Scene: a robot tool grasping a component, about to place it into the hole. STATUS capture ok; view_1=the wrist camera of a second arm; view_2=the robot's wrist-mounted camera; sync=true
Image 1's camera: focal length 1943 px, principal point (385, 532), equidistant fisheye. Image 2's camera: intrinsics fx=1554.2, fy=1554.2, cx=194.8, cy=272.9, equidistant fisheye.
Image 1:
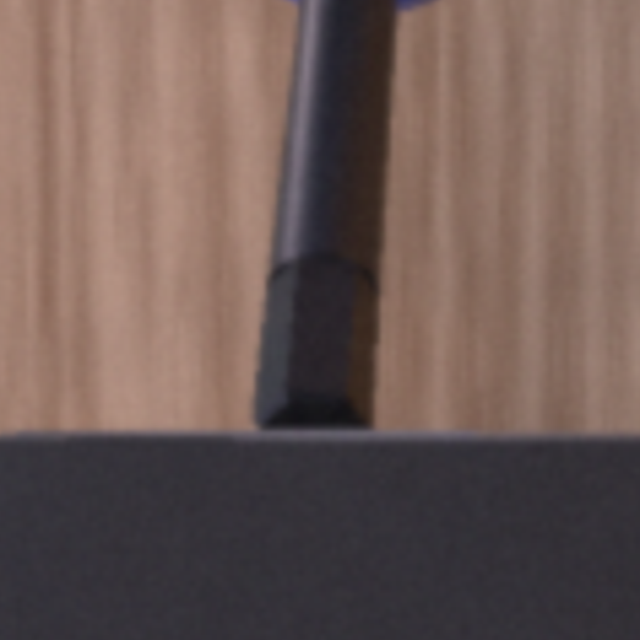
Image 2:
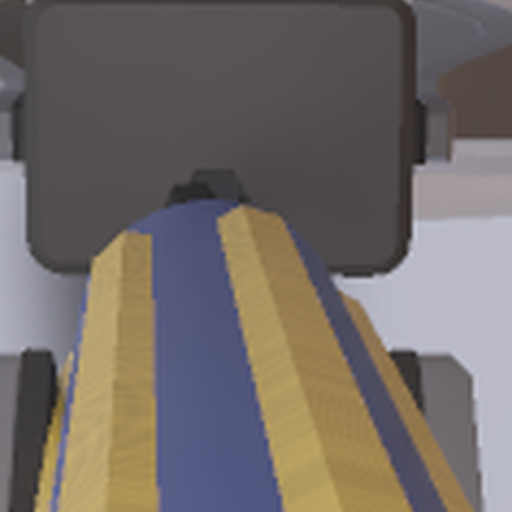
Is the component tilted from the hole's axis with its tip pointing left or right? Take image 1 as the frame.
left

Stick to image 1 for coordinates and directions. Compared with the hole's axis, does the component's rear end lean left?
no
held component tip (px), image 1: (311, 431)
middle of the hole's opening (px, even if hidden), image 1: (355, 515)
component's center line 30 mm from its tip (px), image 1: (343, 64)
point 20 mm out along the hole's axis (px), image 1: (357, 235)
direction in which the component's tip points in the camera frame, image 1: [-0.04, 0.81, -0.58]
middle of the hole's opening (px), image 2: (214, 199)
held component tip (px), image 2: (191, 209)
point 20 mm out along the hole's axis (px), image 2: (214, 239)
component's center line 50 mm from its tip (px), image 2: (212, 340)
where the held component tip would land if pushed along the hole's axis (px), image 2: (192, 199)
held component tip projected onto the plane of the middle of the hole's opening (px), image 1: (309, 515)

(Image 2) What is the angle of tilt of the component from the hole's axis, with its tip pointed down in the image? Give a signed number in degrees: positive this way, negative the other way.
0

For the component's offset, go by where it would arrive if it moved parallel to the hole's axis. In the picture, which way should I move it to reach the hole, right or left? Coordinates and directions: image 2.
right

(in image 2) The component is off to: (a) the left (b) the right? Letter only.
a

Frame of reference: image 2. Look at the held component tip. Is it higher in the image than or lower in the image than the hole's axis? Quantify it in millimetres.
0 mm

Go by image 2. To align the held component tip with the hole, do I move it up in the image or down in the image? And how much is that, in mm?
0 mm
